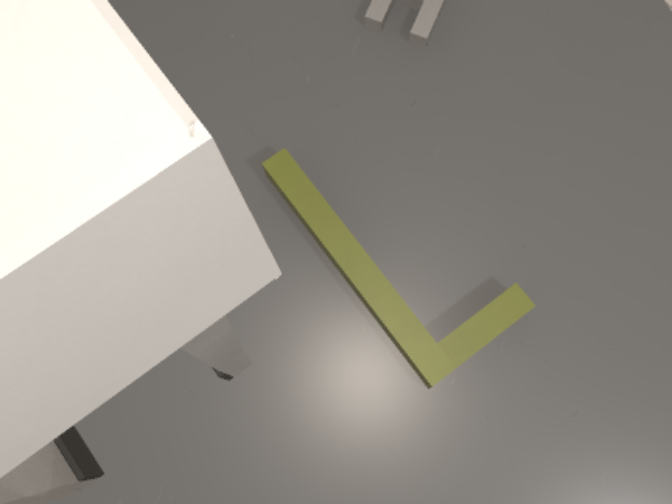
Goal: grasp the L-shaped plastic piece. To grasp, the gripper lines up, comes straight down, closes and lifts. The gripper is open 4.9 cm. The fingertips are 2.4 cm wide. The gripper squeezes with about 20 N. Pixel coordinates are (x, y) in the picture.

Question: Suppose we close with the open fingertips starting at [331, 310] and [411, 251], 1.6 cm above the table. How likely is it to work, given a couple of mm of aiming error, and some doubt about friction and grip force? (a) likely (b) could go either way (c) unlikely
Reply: b
